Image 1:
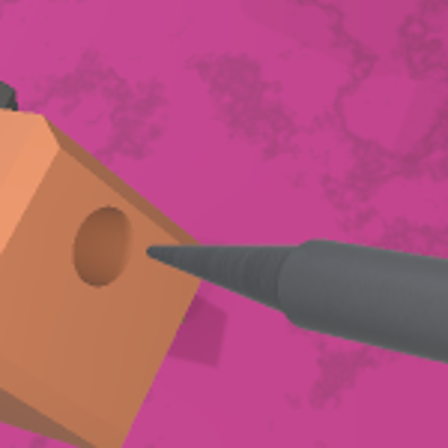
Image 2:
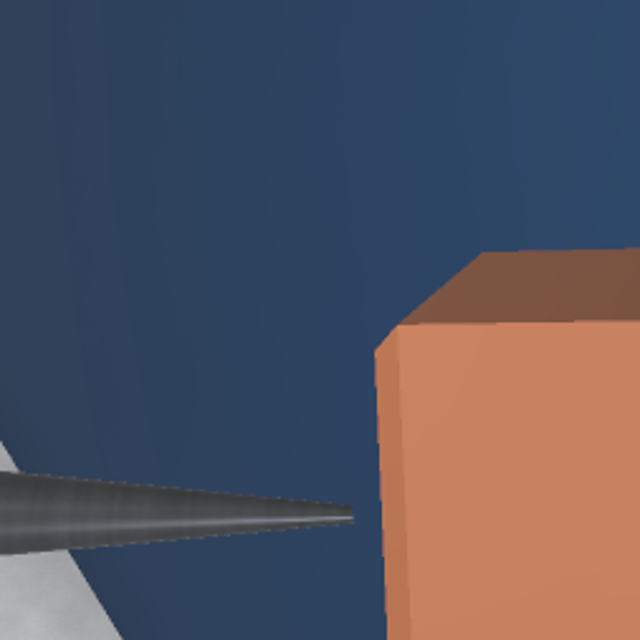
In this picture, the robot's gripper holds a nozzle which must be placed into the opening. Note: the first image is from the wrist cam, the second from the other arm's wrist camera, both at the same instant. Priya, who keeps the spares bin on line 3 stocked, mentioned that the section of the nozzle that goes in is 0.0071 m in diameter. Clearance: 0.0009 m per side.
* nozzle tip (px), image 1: (152, 251)
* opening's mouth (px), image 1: (103, 246)
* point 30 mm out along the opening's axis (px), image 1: (301, 287)
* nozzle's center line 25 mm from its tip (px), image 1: (273, 275)
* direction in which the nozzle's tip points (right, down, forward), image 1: [-0.64, 0.06, 0.76]
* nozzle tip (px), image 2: (353, 514)
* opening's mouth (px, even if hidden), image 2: (422, 508)
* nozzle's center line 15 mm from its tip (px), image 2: (170, 513)
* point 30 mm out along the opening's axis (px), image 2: (80, 506)
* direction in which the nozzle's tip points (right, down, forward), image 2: [0.99, 0.04, 0.11]
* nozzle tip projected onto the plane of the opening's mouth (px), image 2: (426, 514)
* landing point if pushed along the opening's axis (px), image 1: (114, 243)
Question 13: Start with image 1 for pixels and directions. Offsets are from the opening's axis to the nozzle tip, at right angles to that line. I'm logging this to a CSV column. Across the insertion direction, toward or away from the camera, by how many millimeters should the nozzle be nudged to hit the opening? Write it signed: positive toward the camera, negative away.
1.5
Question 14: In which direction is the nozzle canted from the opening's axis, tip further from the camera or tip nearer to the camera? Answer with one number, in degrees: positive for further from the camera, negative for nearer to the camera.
15
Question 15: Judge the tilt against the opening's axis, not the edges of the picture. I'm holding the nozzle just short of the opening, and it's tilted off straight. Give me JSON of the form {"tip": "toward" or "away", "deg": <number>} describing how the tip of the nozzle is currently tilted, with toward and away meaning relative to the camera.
{"tip": "away", "deg": 15}
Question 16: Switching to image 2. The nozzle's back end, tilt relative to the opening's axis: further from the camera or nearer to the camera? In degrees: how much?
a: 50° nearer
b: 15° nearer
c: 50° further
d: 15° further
b
